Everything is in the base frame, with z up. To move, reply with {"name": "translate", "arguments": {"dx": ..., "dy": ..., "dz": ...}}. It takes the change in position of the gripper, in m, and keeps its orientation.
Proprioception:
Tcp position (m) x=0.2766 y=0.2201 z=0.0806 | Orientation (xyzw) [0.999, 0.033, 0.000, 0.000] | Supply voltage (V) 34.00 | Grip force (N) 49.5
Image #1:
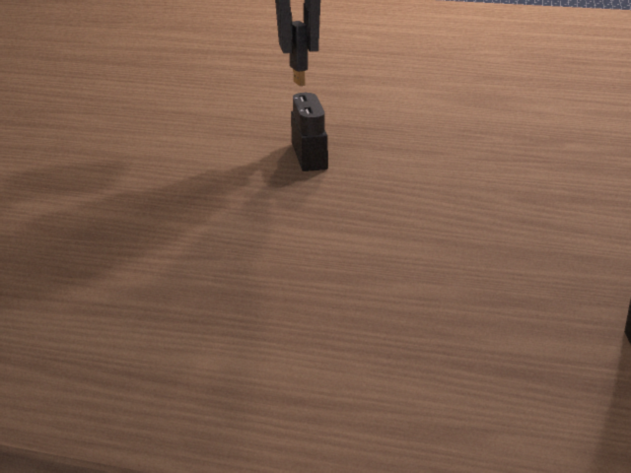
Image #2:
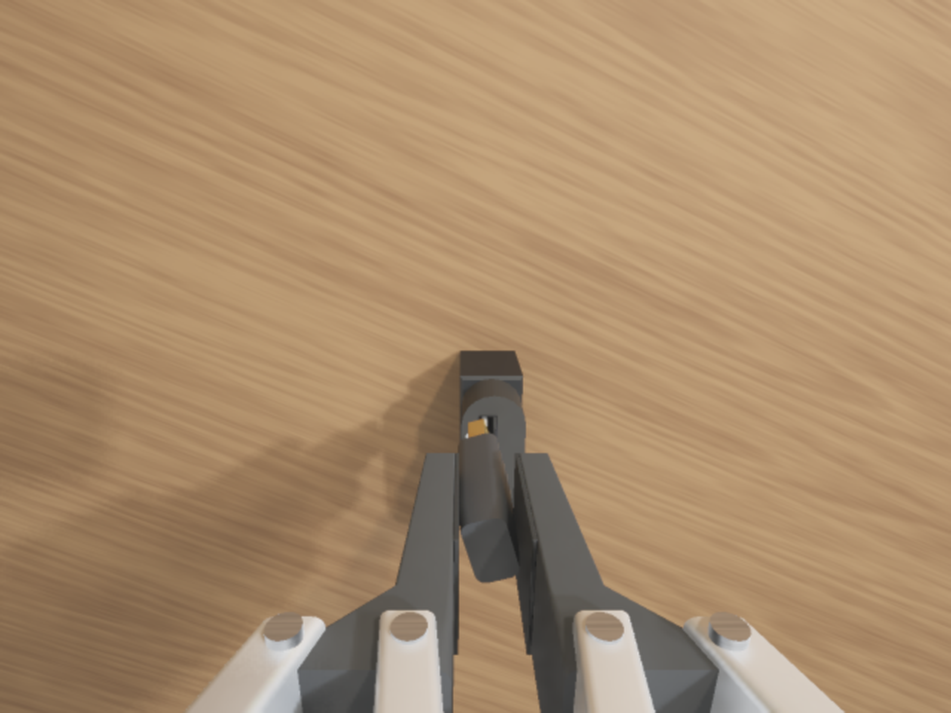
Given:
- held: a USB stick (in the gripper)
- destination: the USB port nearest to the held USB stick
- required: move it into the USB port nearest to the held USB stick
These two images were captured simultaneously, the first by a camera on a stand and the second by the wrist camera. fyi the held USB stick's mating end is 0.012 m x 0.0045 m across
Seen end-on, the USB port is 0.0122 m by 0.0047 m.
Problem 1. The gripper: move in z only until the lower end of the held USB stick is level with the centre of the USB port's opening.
{"name": "translate", "arguments": {"dx": 0.0000, "dy": 0.0000, "dz": -0.0103}}
